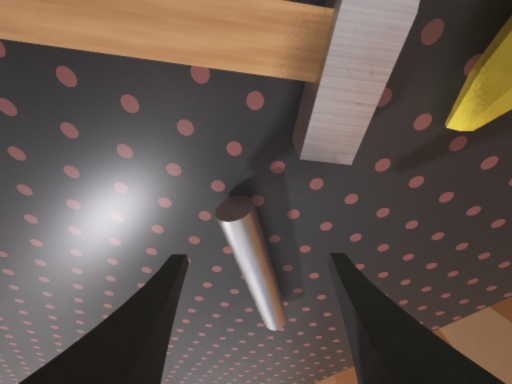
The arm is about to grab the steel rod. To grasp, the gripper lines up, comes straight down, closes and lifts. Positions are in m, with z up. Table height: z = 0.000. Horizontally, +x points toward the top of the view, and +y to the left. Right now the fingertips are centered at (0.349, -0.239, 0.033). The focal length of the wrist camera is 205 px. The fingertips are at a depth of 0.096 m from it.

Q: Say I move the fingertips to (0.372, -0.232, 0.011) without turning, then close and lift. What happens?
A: The fingers miss it, and close on air.

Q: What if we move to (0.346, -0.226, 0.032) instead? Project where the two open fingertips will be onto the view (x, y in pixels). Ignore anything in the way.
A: (161, 259) and (298, 258)

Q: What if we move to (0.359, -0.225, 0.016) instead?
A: (167, 217) and (296, 216)

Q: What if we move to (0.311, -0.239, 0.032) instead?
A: (200, 297) and (314, 296)

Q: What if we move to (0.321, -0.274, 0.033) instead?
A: (260, 289) and (381, 289)

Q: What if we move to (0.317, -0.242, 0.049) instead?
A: (197, 323) and (330, 323)
